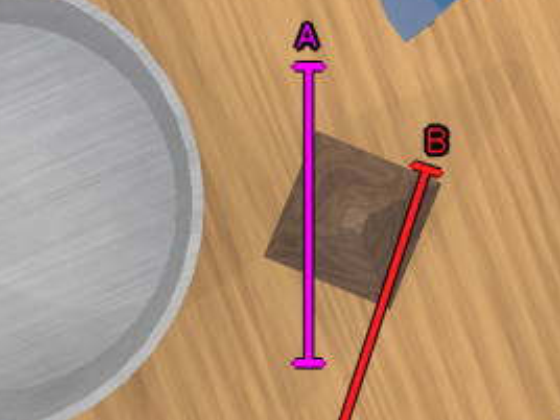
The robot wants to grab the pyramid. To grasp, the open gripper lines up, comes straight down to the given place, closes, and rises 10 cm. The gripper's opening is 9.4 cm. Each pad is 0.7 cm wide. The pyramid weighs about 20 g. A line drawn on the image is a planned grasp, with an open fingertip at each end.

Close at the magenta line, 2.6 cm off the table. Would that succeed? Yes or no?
No
